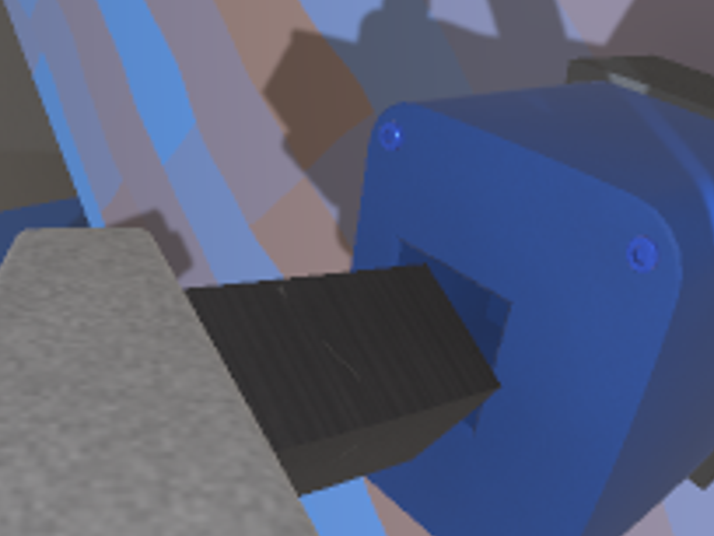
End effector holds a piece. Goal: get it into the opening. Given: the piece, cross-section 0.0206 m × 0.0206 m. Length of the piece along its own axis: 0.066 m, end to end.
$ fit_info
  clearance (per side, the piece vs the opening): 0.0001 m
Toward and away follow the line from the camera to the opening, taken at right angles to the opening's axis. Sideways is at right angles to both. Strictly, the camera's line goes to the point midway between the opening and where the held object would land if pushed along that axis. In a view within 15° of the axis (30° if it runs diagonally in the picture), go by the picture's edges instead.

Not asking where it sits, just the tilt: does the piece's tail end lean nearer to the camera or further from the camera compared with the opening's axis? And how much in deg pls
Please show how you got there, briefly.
Leading end at [422, 364]
30 mm back along its center line: [259, 400]
If it were straight, that would be at [254, 430]
The difference has a component of 13.1 px nearer to the camera
At about 4.24 px/mm, that's 13.1 / 4.24 = 3.1 mm
Its tail end leans asin(3.1 / 30) = 6° that way, so its leading end points further from the camera
Answer: 6 degrees nearer
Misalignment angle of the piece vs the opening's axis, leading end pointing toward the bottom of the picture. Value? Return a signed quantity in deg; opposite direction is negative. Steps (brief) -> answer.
Leading end at [422, 364]
30 mm back along its center line: [259, 400]
If it were straight, that would be at [254, 430]
The difference has a component of 26.5 px toward the top of the picture
At about 8.19 px/mm, that's 26.5 / 8.19 = 3.2 mm
Its tail end leans asin(3.2 / 30) = 6° that way, so its leading end points toward the bottom of the picture
Answer: 6
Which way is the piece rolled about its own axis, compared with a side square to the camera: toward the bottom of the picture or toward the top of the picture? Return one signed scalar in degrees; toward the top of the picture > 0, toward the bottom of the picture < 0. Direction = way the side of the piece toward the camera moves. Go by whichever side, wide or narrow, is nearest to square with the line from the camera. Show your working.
Across its leading end, its midline runs from [388, 306] to [456, 425]
Square to the camera, that would run from [406, 294] to [436, 434]
So it's rolled about 23° toward the top of the picture
Answer: 23
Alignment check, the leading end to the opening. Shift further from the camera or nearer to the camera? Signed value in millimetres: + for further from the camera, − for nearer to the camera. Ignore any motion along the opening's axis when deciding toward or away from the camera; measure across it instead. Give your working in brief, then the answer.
Leading end at [422, 364], opening at [434, 336]
Gap along the axis ≈ 3.1 mm
Pushed straight in, it lands at [436, 358]
Its miss has a component of 6.0 px further from the camera
Scale that way ≈ 4.76 px/mm
Offset = 6.0 / 4.76 = 1.3 mm
Answer: -1.3
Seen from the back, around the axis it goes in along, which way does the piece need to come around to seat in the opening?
Counterclockwise
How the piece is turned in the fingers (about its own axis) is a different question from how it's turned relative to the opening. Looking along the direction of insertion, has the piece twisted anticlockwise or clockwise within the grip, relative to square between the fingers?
clockwise
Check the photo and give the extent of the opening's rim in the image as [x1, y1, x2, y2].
[374, 242, 504, 431]
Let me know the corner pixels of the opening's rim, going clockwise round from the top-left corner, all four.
[396, 242], [504, 305], [468, 431], [374, 361]
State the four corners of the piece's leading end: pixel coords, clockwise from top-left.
[427, 263], [503, 385], [413, 459], [351, 345]
